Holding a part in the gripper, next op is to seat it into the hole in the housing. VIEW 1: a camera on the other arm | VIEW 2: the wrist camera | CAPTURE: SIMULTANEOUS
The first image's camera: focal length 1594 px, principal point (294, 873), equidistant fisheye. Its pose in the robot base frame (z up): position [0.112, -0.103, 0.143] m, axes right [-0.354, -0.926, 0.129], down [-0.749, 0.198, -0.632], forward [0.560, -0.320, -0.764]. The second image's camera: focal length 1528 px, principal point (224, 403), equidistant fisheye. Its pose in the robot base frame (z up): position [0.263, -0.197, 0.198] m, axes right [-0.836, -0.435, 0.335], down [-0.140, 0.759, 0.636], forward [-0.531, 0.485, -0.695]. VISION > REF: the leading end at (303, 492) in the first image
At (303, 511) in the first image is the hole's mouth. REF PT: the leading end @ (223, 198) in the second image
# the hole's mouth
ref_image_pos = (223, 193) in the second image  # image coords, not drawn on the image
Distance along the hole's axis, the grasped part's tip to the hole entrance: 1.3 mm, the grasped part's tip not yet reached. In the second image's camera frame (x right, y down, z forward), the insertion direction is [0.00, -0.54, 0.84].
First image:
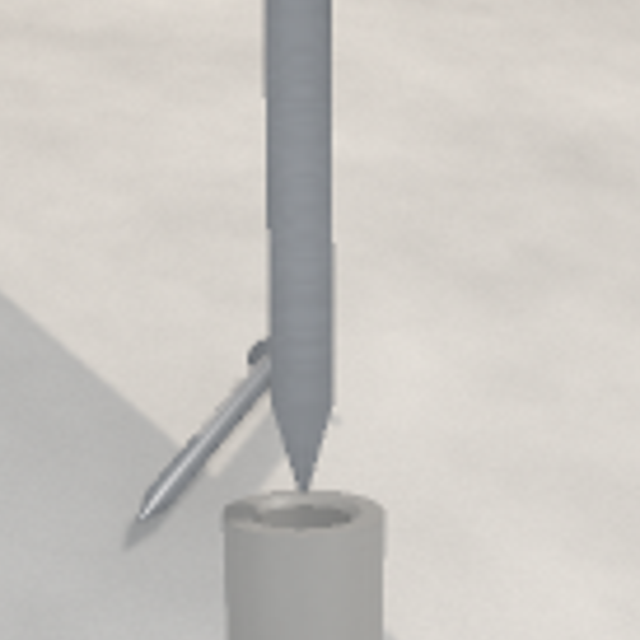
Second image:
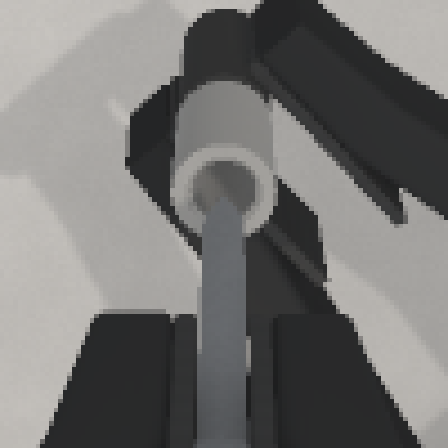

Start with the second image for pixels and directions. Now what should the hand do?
It's lined up and straight, so guide it straight in.

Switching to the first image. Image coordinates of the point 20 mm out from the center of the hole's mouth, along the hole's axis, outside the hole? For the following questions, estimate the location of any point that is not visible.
(299, 203)

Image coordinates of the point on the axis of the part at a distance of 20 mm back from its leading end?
(299, 183)

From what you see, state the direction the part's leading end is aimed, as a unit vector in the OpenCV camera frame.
[0.01, 0.87, 0.50]

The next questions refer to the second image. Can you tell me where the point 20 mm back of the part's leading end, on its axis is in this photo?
(223, 295)

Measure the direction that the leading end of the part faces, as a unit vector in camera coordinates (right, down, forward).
[0.00, -0.54, 0.84]

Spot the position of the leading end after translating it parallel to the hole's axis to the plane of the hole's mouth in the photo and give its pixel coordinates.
(223, 193)

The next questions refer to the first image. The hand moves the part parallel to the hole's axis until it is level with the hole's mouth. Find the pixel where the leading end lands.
(303, 511)

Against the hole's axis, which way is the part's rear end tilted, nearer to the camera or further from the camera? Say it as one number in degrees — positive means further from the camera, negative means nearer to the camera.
0
